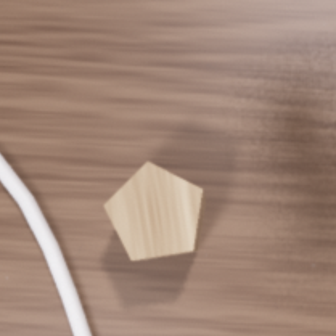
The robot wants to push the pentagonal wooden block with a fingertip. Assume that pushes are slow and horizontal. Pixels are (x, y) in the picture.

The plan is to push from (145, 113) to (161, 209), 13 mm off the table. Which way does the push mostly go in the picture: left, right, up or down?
down

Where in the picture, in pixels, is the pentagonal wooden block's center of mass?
(161, 216)

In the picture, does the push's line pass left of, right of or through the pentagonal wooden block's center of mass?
Through it

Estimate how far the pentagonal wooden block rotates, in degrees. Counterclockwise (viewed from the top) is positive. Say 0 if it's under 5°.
0
